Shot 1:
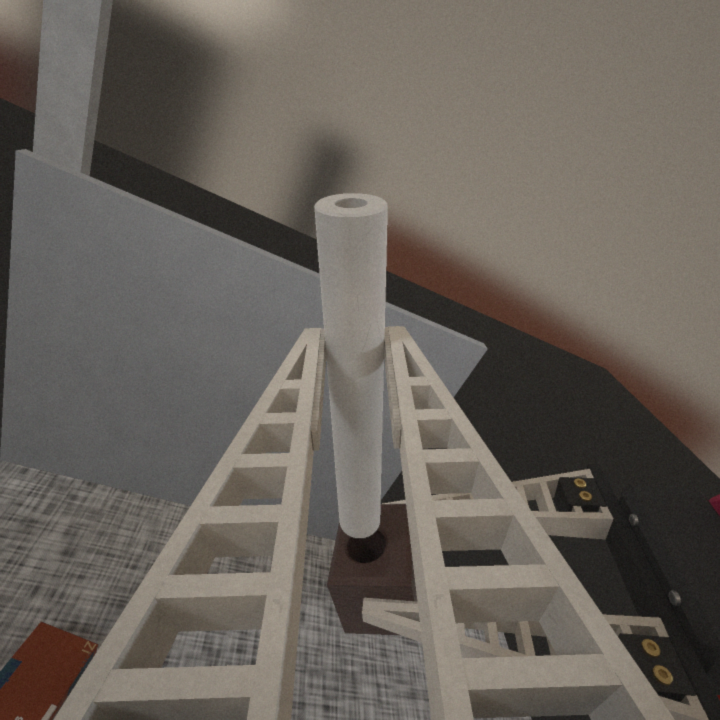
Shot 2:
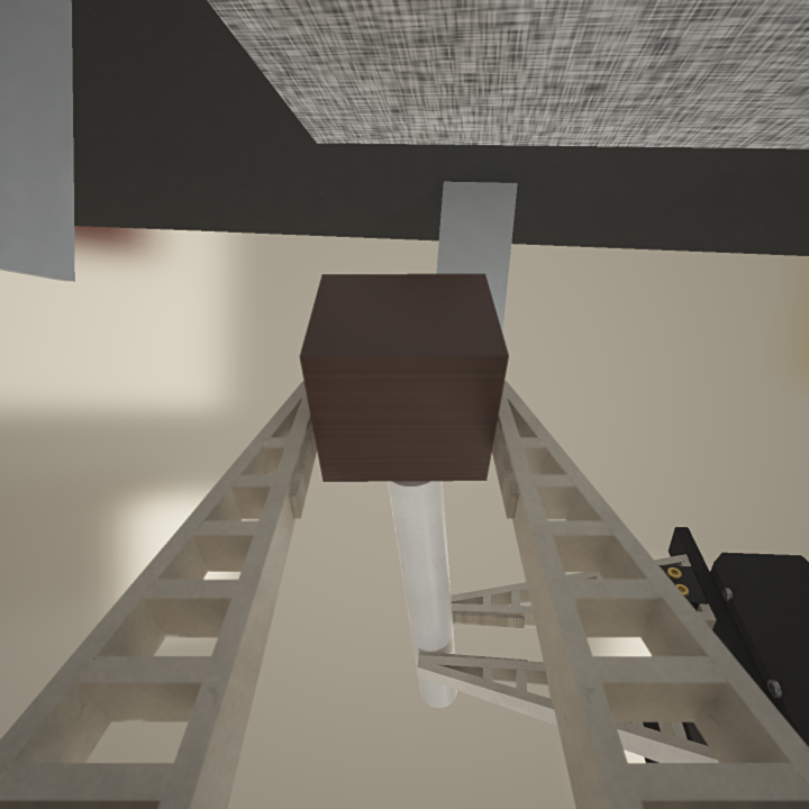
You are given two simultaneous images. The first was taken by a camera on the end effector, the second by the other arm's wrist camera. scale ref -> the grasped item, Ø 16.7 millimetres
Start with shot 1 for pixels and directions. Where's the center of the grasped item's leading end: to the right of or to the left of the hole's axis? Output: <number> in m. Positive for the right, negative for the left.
0.0001
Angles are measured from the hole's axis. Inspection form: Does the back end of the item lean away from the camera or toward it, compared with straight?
The back end leans 9° toward the camera.
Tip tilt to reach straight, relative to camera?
9° toward the camera.
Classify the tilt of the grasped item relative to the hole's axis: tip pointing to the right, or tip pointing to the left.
Left
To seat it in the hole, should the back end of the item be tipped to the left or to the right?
left
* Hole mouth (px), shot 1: (365, 543)
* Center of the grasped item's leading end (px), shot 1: (359, 519)
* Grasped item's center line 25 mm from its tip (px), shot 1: (358, 481)
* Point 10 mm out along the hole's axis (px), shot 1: (361, 528)
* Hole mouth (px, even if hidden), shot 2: (414, 430)
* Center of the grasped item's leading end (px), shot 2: (413, 467)
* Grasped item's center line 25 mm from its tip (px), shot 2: (420, 527)
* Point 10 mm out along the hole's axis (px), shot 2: (413, 455)
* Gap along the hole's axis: 0.0155 m
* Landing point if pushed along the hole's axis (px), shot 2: (414, 431)
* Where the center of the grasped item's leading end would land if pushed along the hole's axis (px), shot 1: (366, 543)
